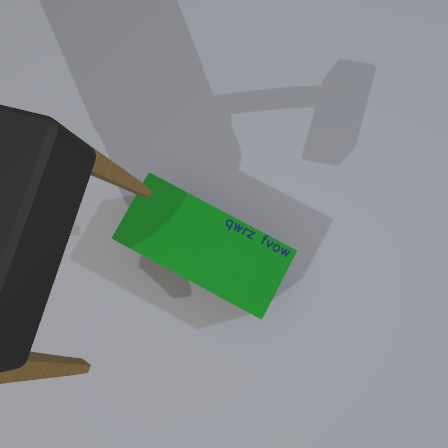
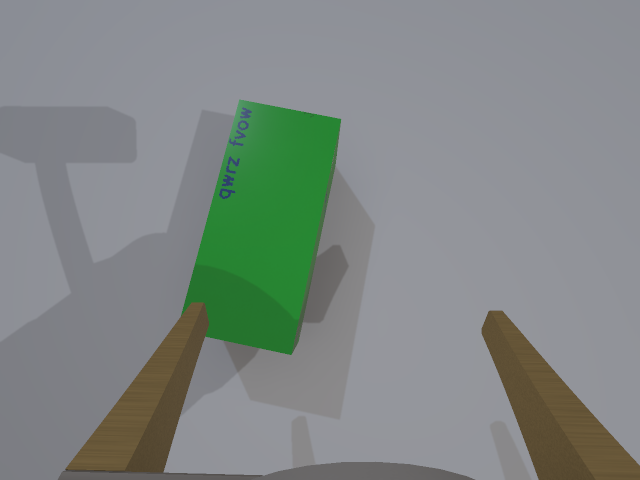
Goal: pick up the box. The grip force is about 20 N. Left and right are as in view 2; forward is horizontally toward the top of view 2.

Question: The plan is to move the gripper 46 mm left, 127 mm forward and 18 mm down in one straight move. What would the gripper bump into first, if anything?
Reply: Nothing

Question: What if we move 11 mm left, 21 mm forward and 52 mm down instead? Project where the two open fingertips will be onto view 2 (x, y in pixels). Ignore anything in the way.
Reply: (218, 268) and (412, 273)

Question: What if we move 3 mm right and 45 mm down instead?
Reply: (241, 311) and (447, 316)

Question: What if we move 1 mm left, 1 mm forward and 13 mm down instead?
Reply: (215, 308) and (466, 315)

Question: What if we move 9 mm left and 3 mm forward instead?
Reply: (181, 304) and (458, 312)
